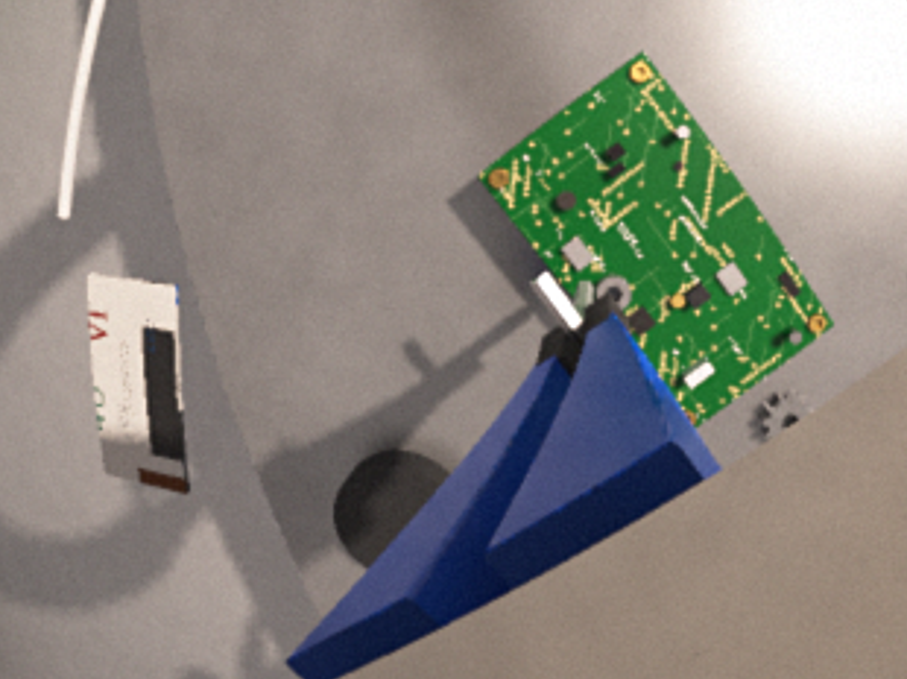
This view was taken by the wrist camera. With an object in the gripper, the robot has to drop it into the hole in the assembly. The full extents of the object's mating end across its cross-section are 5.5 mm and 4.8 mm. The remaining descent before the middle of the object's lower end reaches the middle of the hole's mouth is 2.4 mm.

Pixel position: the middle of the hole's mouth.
[613, 294]
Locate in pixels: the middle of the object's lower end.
[584, 288]
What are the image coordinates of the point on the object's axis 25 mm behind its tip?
[582, 308]
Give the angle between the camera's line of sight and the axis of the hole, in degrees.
11
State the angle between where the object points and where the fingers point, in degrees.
1
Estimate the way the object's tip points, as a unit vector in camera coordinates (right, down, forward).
[0.00, -0.29, 0.96]
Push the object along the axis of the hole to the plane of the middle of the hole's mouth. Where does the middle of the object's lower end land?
[584, 287]
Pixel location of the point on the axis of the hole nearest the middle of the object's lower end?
[614, 296]
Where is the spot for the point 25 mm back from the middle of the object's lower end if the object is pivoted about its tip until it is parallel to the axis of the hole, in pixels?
[586, 303]
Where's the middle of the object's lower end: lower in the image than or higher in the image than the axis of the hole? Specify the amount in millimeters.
2.6 mm higher
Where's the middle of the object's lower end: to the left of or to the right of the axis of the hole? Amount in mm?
9.4 mm left
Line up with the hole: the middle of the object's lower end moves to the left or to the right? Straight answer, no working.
Right
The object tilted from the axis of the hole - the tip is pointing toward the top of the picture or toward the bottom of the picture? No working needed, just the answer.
Up
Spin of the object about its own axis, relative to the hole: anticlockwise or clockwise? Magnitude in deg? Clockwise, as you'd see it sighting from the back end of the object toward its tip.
Unclear from this view: probably between 25° clockwise and 16° anticlockwise. I'd look again from closer, or from another side.
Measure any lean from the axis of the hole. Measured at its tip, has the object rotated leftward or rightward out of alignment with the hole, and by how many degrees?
Rightward, 2°
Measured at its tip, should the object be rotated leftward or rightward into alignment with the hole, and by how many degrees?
Leftward, 2°
